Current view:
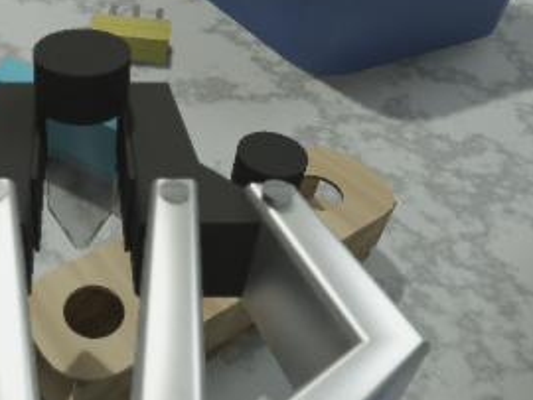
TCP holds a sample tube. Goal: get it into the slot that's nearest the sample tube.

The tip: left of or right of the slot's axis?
left

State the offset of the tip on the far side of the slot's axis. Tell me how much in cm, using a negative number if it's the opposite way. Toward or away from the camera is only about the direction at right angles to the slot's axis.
0.25

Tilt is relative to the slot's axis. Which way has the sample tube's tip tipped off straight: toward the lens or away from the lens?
Toward the lens, by 3°.

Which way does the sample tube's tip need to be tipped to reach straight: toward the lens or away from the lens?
Away from the lens, by 3°.

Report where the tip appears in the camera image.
(80, 243)

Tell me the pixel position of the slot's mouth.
(93, 310)

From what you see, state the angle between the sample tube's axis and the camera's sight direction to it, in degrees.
43°

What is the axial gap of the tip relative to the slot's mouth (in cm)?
2.23 cm

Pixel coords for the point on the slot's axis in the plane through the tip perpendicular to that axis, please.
(95, 252)

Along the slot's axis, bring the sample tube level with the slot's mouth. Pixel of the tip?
(80, 301)

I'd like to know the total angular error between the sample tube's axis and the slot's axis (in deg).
3°
